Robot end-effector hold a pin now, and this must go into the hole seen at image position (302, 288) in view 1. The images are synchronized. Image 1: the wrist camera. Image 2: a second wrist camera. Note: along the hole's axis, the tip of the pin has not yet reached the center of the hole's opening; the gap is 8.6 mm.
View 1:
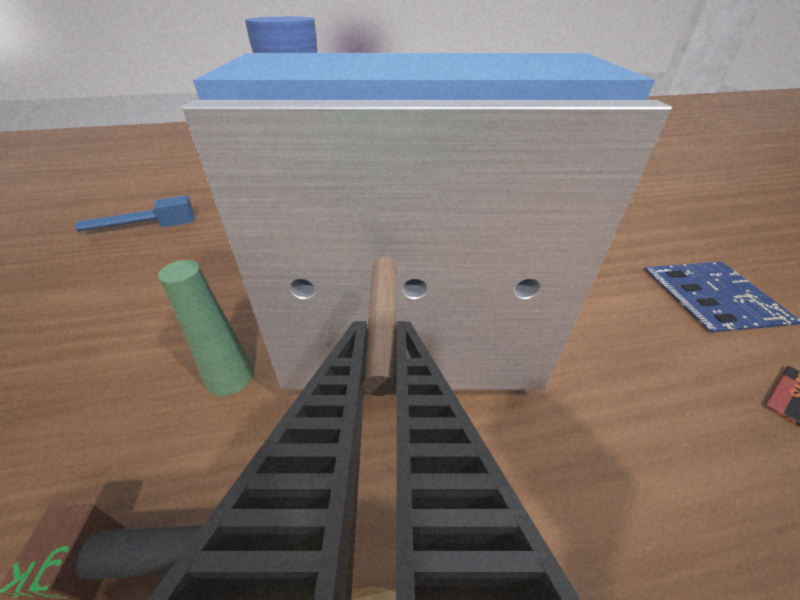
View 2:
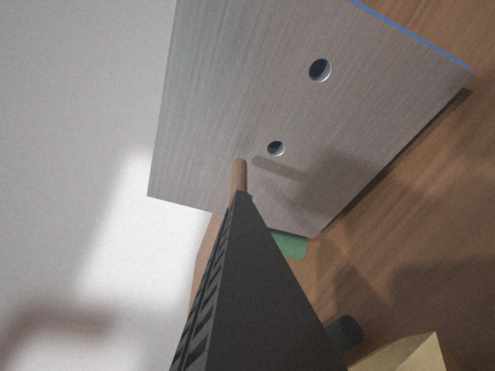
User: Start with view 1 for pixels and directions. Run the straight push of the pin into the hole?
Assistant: No. Move the pin 24.7 mm left and 22.5 mm to the far side. Then push it straight in.
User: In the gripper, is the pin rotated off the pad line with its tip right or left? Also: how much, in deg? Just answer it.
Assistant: 0°
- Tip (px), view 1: (384, 266)
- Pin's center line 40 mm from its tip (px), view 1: (380, 374)
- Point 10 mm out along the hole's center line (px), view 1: (296, 308)
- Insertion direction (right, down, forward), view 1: [0.00, -0.66, 0.75]
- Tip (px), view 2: (239, 164)
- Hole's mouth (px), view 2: (247, 199)
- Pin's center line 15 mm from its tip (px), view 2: (238, 184)
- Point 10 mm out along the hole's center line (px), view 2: (247, 211)
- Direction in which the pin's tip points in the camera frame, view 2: [0.00, -0.66, 0.75]
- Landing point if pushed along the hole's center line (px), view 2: (239, 154)
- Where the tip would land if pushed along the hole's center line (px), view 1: (385, 251)
